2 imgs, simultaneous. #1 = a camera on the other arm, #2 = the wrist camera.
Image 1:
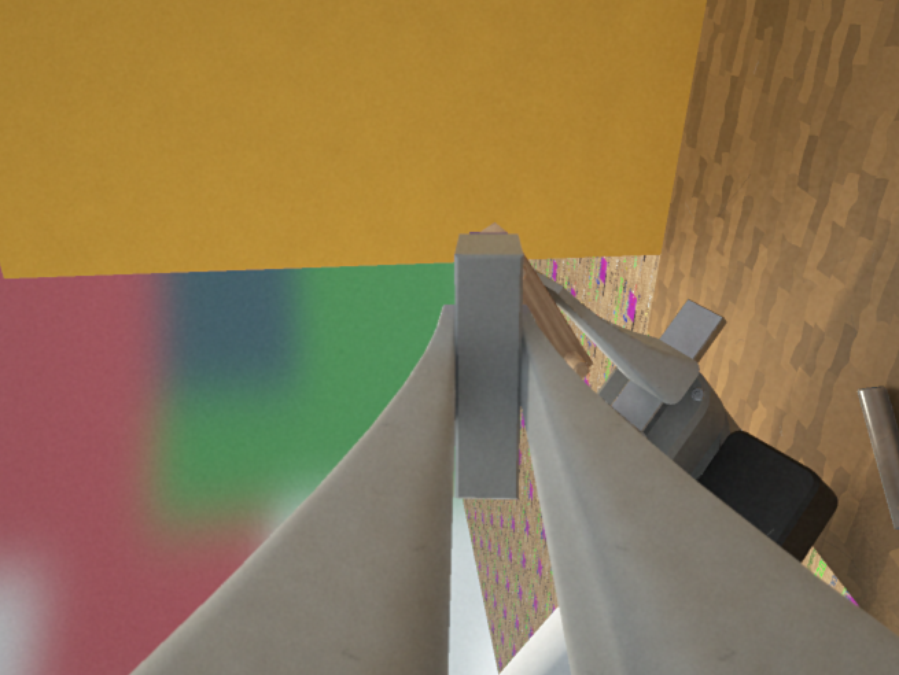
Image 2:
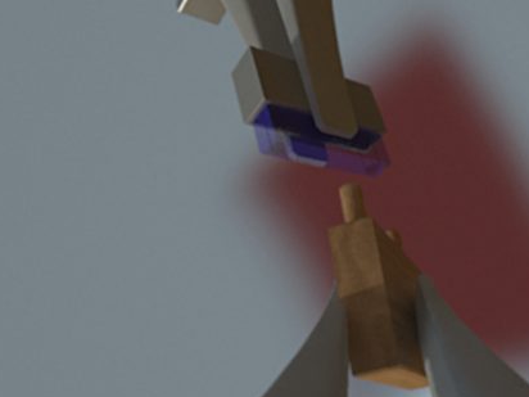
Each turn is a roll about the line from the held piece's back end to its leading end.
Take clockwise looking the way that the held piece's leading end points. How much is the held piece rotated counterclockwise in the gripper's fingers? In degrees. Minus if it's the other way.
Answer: +17.6

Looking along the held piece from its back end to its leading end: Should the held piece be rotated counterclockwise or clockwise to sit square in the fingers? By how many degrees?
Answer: Clockwise, 17.6 degrees

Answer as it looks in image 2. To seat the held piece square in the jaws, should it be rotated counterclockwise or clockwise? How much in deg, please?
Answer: Clockwise, 17.6 degrees

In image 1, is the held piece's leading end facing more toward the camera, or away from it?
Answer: Toward

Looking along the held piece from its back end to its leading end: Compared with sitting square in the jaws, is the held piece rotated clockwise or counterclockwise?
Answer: Counterclockwise
